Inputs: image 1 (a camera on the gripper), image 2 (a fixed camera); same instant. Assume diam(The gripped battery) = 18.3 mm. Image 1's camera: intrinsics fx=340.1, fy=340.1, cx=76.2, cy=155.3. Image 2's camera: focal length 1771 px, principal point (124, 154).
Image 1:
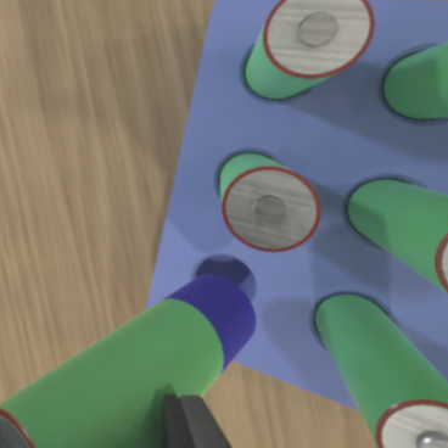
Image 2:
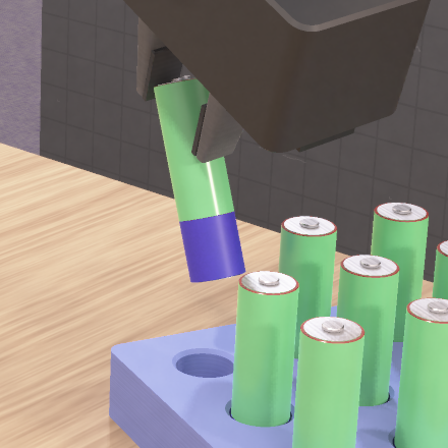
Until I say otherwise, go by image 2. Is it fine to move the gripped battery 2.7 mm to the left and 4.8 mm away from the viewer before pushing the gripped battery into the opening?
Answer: Not yet. That move goes the wrong way. Tilt the gripped battery's tail end 14° to the right and 18° toward the viewer, pivoting on its tip. Shift the gripped battery 2.7 mm to the left and 4.8 mm toward the viewer. Then push it straight in.
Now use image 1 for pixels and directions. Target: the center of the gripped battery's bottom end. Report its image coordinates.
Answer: (219, 308)
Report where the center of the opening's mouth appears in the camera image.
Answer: (224, 284)
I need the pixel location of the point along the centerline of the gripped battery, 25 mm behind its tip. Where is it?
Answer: (171, 350)
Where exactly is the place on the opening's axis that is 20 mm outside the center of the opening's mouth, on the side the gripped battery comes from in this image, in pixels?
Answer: (226, 313)
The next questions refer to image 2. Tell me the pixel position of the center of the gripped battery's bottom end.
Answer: (218, 277)
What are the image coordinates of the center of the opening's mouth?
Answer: (205, 362)
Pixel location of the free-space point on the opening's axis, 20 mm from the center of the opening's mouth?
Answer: (208, 306)
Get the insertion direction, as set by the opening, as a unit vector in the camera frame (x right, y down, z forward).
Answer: [-0.03, 0.95, 0.33]
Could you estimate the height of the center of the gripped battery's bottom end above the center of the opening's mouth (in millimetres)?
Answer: 28.4
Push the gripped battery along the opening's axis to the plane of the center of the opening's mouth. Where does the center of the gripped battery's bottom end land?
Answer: (214, 356)
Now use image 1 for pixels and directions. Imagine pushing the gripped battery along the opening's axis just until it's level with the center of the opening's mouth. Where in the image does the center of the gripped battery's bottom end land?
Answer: (218, 268)
